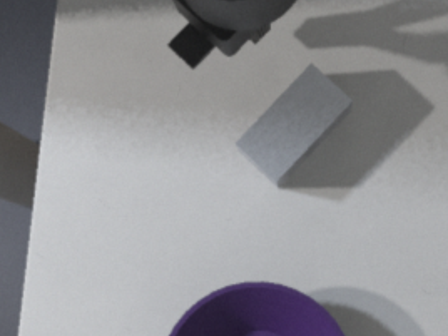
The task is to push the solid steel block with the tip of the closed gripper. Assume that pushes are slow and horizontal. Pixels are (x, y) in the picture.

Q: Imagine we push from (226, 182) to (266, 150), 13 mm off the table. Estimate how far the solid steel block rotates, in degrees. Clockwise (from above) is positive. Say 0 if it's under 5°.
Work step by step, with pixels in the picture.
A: In the picture, it goes mostly right.
The center of mass is at (294, 126).
The push's line passes through the center of mass.
Pushing right, through the center of mass, slides it with almost no turn.
Answer: 0
